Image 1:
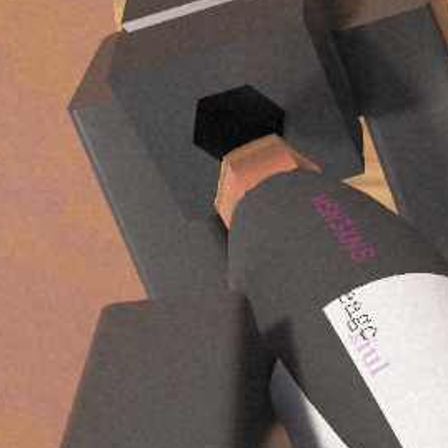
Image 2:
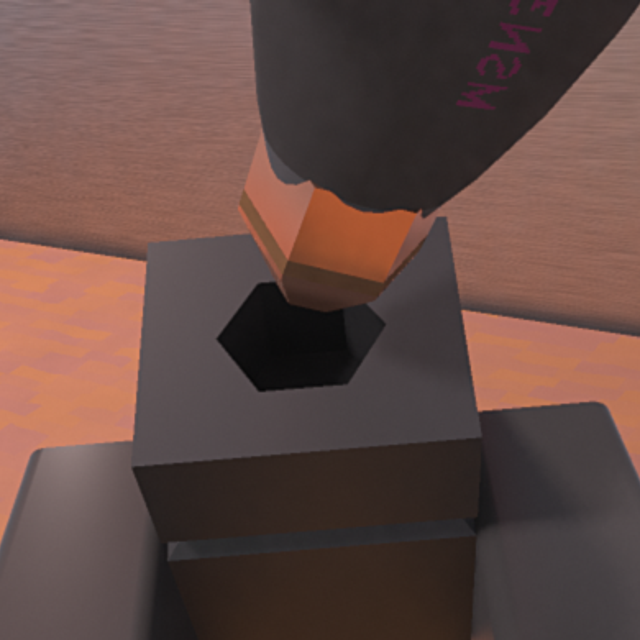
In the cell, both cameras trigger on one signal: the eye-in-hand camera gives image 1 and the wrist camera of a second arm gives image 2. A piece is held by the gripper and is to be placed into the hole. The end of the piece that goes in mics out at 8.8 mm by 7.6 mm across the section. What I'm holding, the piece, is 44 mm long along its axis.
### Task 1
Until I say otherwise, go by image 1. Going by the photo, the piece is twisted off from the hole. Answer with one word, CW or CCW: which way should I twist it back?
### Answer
CCW

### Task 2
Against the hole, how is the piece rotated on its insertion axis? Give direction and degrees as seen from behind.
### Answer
Clockwise 4°

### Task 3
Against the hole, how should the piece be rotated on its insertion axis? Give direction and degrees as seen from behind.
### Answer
Anticlockwise 4°

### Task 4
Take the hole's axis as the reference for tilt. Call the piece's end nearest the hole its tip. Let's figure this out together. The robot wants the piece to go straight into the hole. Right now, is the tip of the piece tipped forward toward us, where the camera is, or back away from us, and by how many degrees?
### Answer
Back away from us, 8 degrees.

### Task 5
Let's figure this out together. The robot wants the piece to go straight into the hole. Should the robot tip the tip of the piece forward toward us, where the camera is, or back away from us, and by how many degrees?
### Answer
Forward toward us, 8 degrees.

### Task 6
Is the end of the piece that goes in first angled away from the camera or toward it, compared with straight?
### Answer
away

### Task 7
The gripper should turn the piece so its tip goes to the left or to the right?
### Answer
So the tip goes to the right.

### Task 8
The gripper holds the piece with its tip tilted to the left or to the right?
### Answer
The tip is tilted to the left.

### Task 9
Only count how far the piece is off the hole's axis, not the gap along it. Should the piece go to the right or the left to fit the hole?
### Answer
It should go to the left.

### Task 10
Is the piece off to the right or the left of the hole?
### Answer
It's off to the right.

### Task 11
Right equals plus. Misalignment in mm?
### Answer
1 mm
